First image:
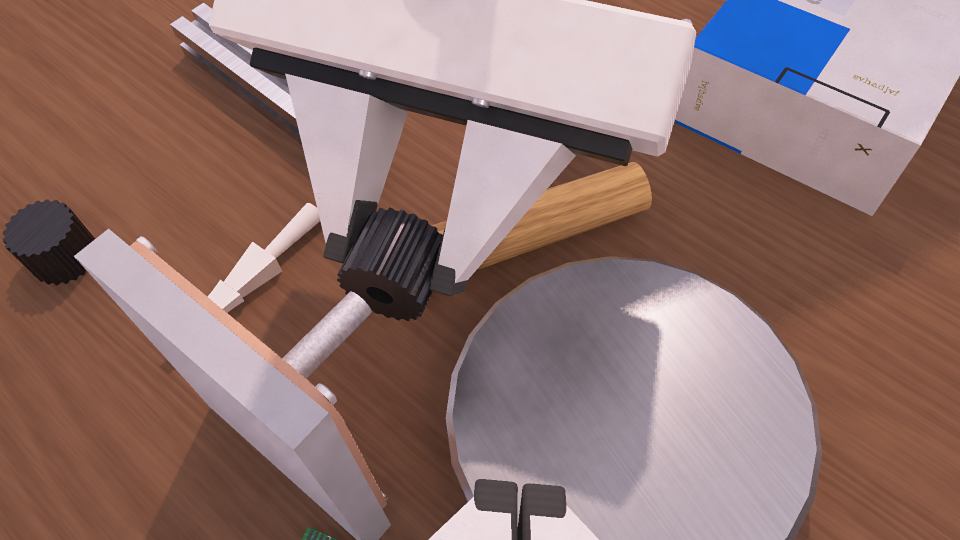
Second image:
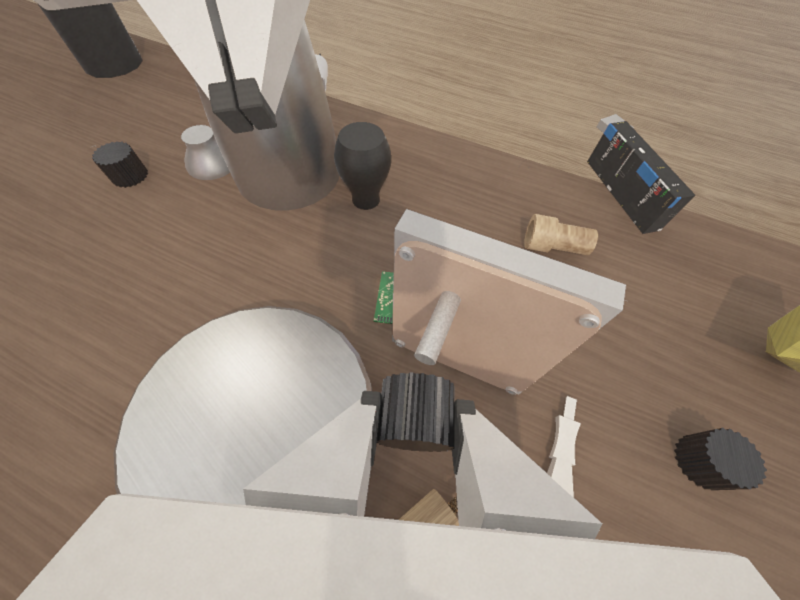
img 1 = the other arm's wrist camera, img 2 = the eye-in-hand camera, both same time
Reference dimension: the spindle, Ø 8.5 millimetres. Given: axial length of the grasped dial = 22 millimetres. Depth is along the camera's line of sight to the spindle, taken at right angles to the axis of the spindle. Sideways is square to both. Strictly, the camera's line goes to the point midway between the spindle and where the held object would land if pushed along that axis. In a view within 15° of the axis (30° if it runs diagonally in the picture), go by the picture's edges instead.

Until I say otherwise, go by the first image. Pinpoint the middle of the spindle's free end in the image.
(360, 302)
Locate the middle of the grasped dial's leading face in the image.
(379, 295)
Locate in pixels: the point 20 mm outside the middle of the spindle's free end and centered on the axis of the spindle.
(407, 255)
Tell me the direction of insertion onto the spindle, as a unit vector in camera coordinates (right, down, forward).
[-0.63, 0.67, -0.38]
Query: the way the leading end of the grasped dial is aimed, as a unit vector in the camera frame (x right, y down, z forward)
[-0.35, 0.81, -0.48]
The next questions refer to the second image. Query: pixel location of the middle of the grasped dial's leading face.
(418, 384)
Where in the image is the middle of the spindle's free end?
(424, 359)
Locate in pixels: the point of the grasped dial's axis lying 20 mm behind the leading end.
(415, 439)
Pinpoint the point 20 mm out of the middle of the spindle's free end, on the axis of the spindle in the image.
(403, 408)
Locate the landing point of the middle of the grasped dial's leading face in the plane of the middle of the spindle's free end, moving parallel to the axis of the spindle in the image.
(425, 367)
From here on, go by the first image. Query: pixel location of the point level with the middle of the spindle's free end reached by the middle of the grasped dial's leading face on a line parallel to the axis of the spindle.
(362, 313)
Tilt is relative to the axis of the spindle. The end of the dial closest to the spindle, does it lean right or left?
It leans right.
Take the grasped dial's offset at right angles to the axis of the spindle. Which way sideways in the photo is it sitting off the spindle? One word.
right
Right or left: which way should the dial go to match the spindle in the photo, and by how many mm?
Left, 2.5 mm
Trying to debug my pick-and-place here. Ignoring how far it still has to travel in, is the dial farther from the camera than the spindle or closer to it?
Farther
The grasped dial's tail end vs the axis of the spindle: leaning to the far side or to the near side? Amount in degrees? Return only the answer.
Far side, 9 degrees
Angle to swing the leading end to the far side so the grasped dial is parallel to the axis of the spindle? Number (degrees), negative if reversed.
+9
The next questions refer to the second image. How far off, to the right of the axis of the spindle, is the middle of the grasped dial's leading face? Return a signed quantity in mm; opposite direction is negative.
+1.5
